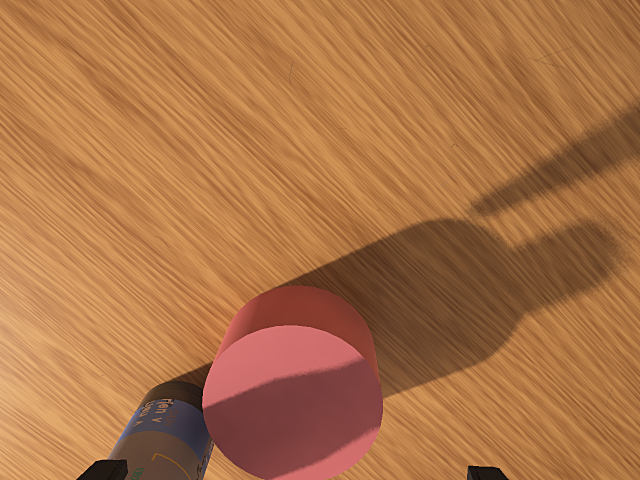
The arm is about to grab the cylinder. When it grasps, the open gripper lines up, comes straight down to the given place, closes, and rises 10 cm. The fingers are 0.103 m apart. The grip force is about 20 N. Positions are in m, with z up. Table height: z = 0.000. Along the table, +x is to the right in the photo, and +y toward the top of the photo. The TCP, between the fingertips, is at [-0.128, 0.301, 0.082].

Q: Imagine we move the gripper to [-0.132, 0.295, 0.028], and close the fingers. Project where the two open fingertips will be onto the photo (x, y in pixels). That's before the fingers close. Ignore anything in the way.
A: [165, 389] and [423, 392]

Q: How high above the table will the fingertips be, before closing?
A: 0.028 m

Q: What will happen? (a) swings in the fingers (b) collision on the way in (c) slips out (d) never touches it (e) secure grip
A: e

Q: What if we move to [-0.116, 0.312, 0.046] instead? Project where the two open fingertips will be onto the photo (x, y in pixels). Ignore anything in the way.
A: [193, 376] and [480, 380]

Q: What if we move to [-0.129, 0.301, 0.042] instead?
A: [163, 394] and [440, 398]

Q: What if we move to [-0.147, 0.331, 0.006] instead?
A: [139, 286] and [384, 289]
